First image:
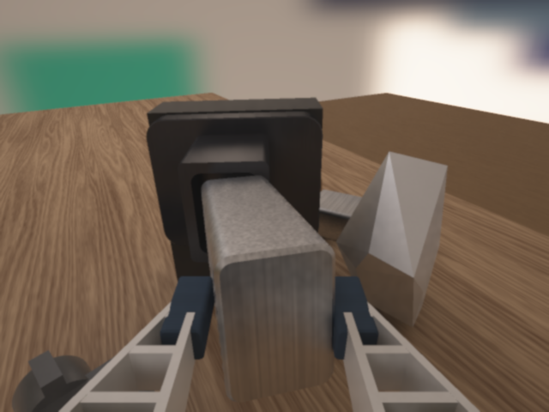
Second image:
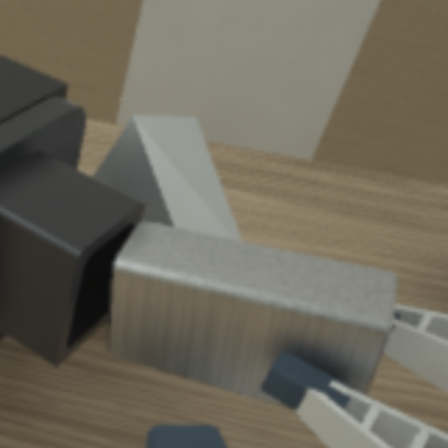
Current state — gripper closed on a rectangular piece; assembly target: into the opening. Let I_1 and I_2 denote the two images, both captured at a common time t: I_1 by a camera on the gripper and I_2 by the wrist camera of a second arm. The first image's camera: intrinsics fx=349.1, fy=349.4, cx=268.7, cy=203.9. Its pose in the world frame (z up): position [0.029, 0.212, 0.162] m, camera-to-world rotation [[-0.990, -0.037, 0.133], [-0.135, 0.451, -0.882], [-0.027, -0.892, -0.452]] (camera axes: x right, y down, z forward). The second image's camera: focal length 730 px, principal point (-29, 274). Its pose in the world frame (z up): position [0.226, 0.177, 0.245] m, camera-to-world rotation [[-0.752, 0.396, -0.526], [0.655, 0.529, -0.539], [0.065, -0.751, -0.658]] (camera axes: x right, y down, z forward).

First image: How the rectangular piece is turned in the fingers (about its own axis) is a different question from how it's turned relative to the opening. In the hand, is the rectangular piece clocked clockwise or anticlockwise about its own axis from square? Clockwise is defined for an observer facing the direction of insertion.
Anticlockwise
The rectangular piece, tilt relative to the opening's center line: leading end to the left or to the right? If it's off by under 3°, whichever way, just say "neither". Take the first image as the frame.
Left
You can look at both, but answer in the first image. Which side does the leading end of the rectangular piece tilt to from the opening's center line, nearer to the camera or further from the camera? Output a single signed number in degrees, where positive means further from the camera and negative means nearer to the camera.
12.1
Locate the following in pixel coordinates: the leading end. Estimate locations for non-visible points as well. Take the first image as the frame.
(237, 222)
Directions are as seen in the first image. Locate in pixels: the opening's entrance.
(227, 215)
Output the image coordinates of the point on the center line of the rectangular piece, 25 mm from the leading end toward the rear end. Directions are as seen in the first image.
(246, 244)
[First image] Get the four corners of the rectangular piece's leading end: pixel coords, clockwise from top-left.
(203, 182), (264, 176), (268, 257), (211, 265)
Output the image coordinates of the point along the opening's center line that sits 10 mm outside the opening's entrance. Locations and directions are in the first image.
(224, 226)
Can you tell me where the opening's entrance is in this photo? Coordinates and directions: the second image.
(99, 287)
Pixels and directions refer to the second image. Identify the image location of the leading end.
(122, 288)
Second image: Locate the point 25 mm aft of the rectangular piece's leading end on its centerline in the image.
(198, 307)
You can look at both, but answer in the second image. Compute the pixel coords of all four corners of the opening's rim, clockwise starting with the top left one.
(85, 258), (135, 218), (111, 310), (64, 353)
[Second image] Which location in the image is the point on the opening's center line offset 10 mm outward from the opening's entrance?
(125, 301)
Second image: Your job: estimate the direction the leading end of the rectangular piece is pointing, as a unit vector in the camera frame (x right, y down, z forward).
[-0.88, -0.23, 0.42]
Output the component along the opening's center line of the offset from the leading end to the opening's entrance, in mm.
6
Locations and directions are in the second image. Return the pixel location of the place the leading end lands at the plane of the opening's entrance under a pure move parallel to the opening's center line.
(107, 280)
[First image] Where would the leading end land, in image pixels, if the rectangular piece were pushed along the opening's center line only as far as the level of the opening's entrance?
(238, 215)
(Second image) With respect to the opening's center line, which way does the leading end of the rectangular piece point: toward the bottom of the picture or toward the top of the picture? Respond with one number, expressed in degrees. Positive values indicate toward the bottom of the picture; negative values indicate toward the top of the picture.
15.5
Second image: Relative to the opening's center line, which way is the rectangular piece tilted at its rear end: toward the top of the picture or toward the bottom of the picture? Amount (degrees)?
15.5° up
